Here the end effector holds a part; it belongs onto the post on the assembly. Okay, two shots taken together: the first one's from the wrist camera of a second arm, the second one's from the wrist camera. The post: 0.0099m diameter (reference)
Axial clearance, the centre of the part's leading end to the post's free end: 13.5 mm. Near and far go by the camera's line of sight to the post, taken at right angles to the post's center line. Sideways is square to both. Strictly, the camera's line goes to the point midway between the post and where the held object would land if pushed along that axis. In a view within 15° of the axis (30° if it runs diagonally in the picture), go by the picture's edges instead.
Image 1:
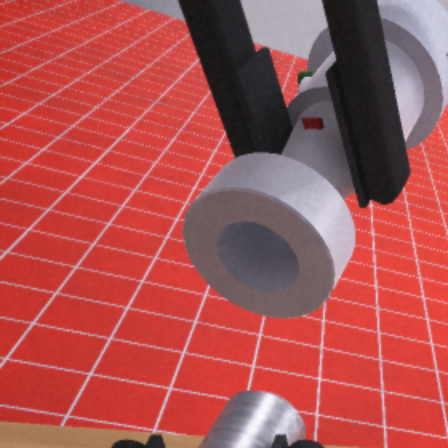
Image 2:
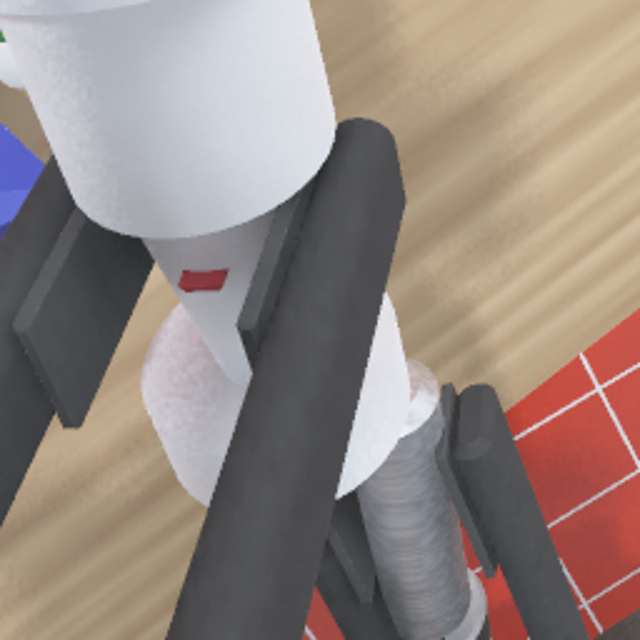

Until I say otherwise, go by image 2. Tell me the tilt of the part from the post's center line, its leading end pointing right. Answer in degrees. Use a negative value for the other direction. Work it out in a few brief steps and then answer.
Leading end at [292, 412]
30 mm back along its center line: [206, 146]
If it were straight, that would be at [216, 141]
The difference has a component of 10.8 px left
At about 15.8 px/mm, that's 10.8 / 15.8 = 0.7 mm
Its rear end leans asin(0.7 / 30) = 1° that way, so its leading end points right
Answer: 1
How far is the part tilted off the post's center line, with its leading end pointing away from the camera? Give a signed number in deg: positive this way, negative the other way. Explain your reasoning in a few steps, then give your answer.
Leading end at [292, 412]
30 mm back along its center line: [206, 146]
If it were straight, that would be at [216, 141]
The difference has a component of 2.7 px closer to the camera
At about 9.33 px/mm, that's 2.7 / 9.33 = 0.3 mm
Its rear end leans asin(0.3 / 30) = 1° that way, so its leading end points farther from the camera
Answer: 1
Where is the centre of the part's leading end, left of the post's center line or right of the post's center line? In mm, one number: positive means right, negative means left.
-8.3
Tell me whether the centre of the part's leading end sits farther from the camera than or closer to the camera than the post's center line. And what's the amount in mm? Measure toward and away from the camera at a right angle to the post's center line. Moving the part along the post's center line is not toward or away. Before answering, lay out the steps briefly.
Image 2: leading end at [292, 412], post at [385, 387]
Image 1: leading end at [257, 258], post at [271, 411]
Let g be the gap along the axis, d the offset away from image 2's camera, and s the offset to the right in image 2
s ≈ -8.3 mm
In image 2 it looks 0.0 mm out along the axis: 0.62 g + 0.78 d + 0.04 s = 0.0
In image 1 it looks 15.7 mm out along the axis: 0.8 g - 0.58 d + 0.15 s = 15.7
Solving: g = 13.6 mm, d = -10.4 mm
Answer: Closer, 10.4 mm
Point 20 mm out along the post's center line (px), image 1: [329, 310]
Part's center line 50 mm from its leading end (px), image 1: [375, 87]
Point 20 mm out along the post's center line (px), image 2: [357, 245]
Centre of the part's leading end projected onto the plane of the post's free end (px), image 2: [318, 505]
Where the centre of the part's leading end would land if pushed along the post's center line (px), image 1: [206, 327]
